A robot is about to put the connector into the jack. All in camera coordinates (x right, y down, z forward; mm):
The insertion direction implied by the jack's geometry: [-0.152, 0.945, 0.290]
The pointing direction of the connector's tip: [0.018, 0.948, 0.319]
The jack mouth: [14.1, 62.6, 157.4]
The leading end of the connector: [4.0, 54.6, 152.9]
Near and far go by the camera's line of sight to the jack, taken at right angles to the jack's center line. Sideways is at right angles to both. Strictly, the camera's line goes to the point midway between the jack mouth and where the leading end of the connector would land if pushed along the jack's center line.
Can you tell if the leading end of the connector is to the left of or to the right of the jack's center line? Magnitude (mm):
10.8 mm left
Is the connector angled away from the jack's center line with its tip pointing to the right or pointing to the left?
Right
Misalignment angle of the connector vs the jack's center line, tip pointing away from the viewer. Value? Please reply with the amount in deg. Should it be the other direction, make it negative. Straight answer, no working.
3.3
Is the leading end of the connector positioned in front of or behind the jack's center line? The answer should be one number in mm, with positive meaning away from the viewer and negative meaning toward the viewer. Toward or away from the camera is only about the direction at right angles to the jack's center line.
-4.0
